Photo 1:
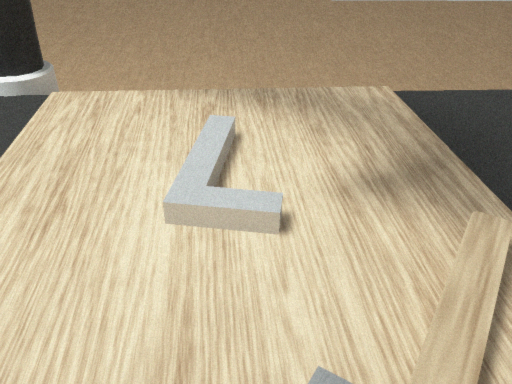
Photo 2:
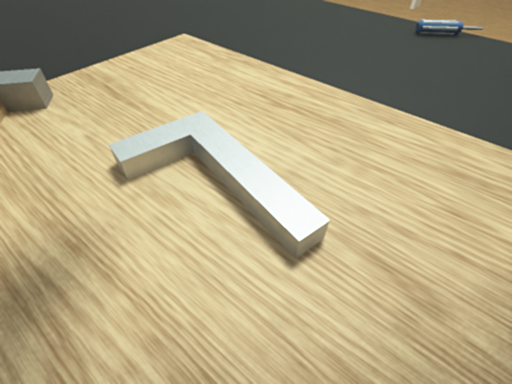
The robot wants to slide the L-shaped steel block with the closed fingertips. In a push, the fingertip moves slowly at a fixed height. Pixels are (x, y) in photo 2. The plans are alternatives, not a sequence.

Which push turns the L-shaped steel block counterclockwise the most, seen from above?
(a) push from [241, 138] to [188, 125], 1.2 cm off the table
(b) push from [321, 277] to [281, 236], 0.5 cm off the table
(a)
